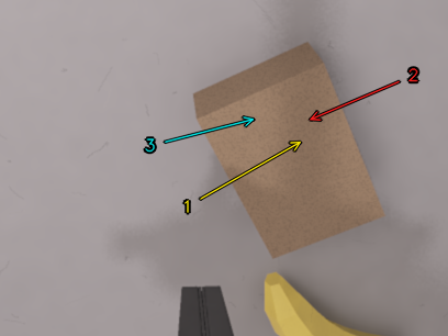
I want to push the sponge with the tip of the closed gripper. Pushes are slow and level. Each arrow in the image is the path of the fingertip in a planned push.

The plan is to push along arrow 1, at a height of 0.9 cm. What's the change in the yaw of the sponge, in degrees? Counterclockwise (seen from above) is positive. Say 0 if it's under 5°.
0
